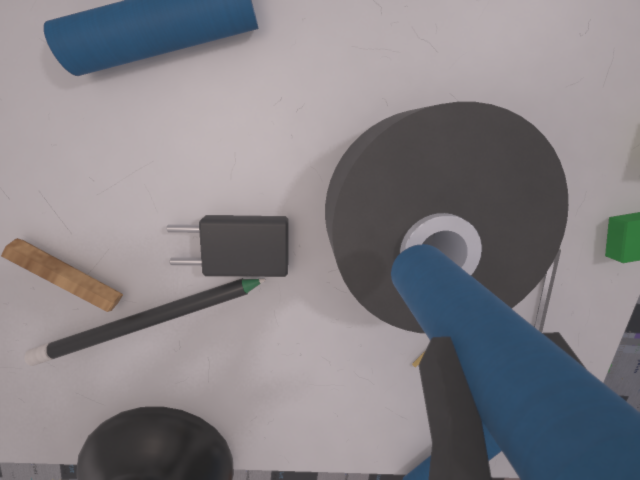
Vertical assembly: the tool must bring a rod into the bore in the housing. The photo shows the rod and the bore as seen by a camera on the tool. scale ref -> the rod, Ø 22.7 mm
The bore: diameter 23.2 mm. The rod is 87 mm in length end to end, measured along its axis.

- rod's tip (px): (419, 271)
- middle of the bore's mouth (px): (442, 254)
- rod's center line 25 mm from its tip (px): (446, 301)
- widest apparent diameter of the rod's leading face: 58 px
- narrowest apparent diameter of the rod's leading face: 51 px
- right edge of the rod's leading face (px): (447, 270)
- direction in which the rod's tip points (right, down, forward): [-0.06, -0.29, 0.96]
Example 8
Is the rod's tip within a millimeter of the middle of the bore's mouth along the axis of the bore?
no
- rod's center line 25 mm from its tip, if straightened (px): (446, 301)
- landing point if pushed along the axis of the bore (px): (403, 253)
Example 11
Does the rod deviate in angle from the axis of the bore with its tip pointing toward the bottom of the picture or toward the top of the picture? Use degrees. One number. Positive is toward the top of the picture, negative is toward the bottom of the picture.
0
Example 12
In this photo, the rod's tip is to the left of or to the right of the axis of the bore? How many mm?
18.3 mm left
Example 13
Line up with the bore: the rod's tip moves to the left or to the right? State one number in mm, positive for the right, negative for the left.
18.3
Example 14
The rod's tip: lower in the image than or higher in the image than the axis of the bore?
higher
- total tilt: 0°
